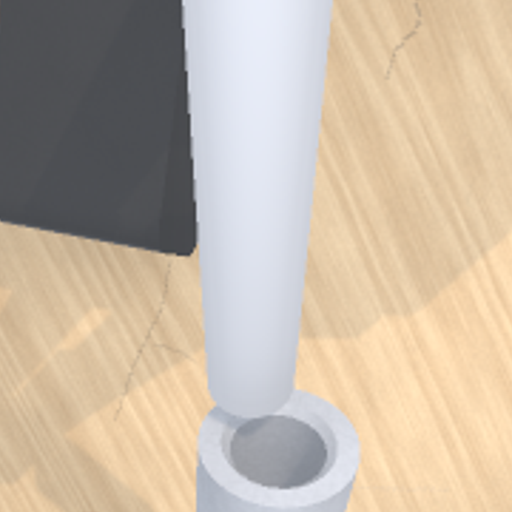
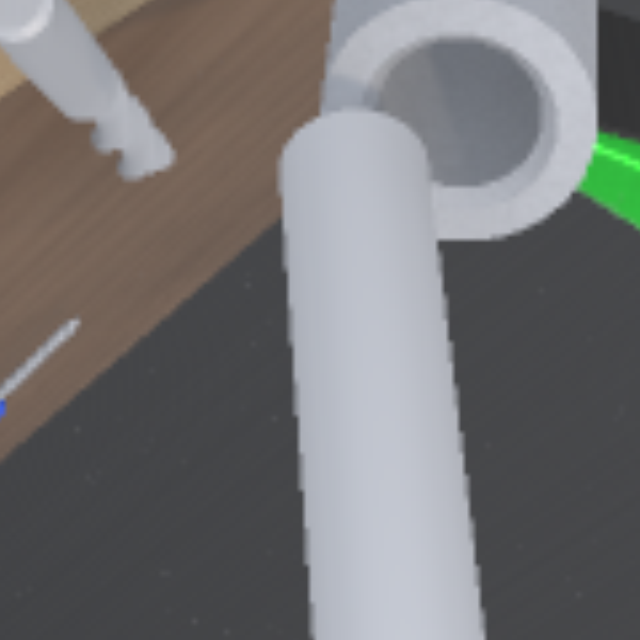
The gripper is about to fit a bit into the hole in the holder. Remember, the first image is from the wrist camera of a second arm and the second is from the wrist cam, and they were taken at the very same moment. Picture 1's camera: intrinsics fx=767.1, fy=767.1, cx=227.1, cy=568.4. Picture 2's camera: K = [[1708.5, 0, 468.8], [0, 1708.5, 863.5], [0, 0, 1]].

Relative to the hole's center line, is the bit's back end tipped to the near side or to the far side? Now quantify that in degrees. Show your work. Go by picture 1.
Leading end at (250, 387)
30 mm back along its center line: (254, 191)
If it were straight, that would be at (273, 156)
The difference has a component of 31.2 px to the near side
At about 5.66 px/mm, that's 31.2 / 5.66 = 5.5 mm
Its back end leans asin(5.5 / 30) = 11° that way, so its leading end points to the far side
=> 11° to the near side
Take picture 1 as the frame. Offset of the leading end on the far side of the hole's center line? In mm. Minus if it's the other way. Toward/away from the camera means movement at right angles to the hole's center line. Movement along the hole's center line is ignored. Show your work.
Picture 1: leading end at (250, 387), hole at (279, 443)
Picture 2: leading end at (353, 158), hole at (458, 126)
Let g be the gap along the axis, d the offset away from picture 1's camera, and s the offset to the right in picture 1
s ≈ -4.6 mm
In picture 1 it looks 6.6 mm out along the axis: 0.69 g + 0.72 d + 0.02 s = 6.6
In picture 2 it looks 2.9 mm out along the axis: 0.58 g - 0.34 d - 0.74 s = 2.9
Solving: g = 2.9 mm, d = 6.5 mm
=> 6.5
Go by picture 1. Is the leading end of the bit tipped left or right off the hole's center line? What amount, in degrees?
3° right
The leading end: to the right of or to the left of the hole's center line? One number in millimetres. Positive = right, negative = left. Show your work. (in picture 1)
Leading end at (250, 387), hole at (279, 443)
Gap along the axis ≈ 3.0 mm
Pushed straight in, it lands at (249, 404)
Its miss has a component of 34.9 px left
Scale that way ≈ 7.64 px/mm
Offset = 34.9 / 7.64 = 4.6 mm
=> -4.6
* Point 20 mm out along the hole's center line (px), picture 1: (298, 314)
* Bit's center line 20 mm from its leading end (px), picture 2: (373, 369)
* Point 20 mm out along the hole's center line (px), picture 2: (446, 307)
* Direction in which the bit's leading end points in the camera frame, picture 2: [-0.10, -0.91, 0.40]
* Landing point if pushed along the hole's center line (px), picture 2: (356, 133)
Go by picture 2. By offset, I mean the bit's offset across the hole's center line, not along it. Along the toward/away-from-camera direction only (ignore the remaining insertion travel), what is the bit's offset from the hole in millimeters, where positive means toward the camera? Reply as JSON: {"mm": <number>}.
{"mm": -1.8}
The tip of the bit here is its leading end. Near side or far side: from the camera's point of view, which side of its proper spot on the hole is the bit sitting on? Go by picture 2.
Far side
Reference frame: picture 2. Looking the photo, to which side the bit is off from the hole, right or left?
Left
